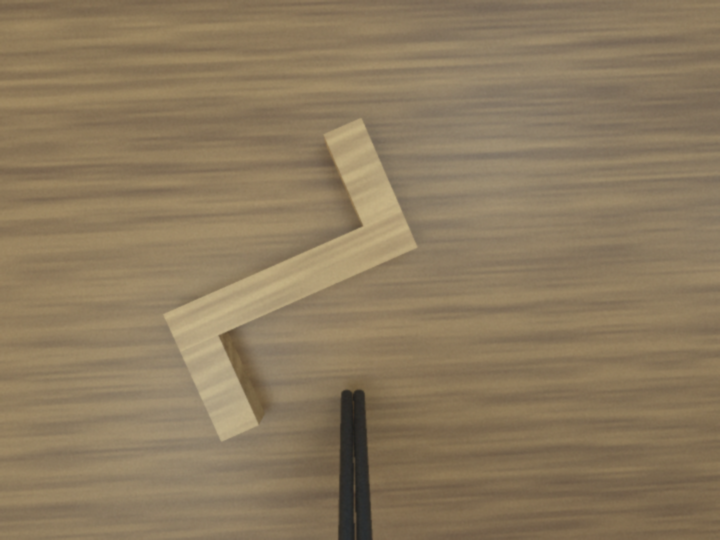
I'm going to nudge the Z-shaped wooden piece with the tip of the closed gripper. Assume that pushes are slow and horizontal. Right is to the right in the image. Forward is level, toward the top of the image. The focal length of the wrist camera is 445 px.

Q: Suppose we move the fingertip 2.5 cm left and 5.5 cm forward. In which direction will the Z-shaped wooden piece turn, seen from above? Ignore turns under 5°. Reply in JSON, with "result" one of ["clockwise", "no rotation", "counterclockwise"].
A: {"result": "no rotation"}

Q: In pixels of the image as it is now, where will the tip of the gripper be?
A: (283, 257)

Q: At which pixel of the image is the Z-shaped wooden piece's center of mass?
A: (292, 279)

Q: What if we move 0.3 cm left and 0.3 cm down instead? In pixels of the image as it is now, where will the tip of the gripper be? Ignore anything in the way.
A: (345, 406)
